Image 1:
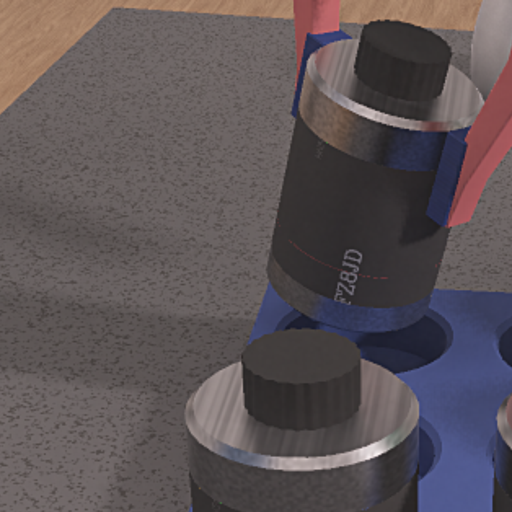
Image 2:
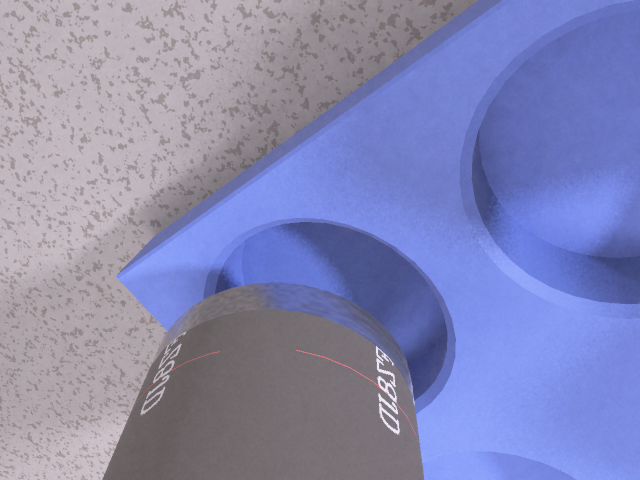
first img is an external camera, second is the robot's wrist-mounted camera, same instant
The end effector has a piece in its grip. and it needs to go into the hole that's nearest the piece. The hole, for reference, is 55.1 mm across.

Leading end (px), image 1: (348, 287)
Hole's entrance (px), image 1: (364, 333)
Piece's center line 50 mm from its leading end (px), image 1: (380, 152)
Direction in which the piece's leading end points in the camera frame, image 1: [-0.27, 0.75, 0.61]
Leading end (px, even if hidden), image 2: (282, 386)
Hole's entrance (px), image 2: (323, 332)
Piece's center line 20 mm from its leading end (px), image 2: (272, 459)
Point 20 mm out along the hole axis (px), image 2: (296, 393)
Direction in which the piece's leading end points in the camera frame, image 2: [0.04, -0.46, 0.88]
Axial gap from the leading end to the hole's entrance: 16.1 mm
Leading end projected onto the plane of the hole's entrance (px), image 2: (305, 339)
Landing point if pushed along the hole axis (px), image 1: (348, 331)

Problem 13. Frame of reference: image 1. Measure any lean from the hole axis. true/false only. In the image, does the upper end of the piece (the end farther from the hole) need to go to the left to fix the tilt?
true

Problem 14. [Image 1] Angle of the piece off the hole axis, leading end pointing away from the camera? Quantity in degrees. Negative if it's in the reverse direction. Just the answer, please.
7.5

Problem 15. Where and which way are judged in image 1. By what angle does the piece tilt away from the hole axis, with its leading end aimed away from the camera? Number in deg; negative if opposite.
7.5

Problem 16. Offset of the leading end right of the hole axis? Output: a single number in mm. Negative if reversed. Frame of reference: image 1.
-5.2

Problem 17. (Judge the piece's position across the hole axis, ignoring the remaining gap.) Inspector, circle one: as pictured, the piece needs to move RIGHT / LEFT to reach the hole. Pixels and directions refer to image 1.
Right

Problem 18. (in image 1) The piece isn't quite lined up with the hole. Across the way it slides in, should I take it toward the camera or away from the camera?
toward

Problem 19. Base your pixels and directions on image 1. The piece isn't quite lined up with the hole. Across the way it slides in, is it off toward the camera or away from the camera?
away

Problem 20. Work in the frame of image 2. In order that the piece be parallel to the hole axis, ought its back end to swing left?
Yes

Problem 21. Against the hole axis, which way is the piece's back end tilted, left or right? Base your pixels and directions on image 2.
Right
